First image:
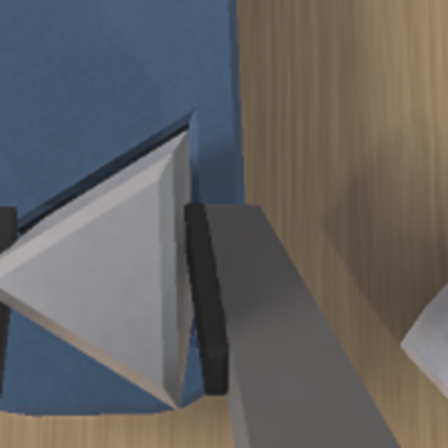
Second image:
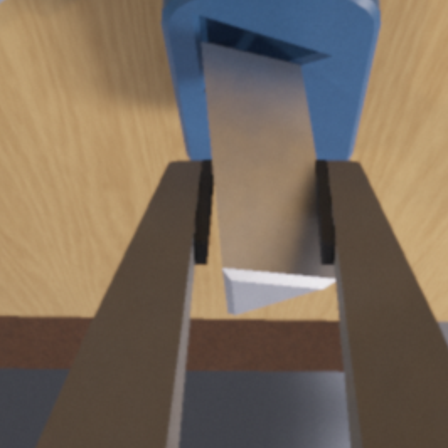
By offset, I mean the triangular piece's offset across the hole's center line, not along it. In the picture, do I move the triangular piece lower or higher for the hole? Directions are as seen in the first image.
Move it lower in the picture.

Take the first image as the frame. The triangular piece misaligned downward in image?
No

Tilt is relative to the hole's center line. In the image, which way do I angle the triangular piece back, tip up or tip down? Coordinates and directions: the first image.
Tip down

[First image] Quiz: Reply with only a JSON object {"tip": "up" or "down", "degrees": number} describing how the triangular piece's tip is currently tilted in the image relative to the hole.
{"tip": "up", "degrees": 4}

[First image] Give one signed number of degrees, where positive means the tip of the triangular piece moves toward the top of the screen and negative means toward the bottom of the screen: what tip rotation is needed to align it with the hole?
-4

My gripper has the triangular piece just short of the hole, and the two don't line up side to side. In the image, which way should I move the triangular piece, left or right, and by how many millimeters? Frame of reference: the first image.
Left, 1 mm

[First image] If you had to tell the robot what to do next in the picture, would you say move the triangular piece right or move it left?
I'd say move it left.

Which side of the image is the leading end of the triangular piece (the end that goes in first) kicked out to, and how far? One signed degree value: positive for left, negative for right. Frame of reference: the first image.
-6°

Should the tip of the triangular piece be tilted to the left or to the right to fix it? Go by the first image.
The tip should be tilted to the left.

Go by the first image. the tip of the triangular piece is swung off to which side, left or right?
right
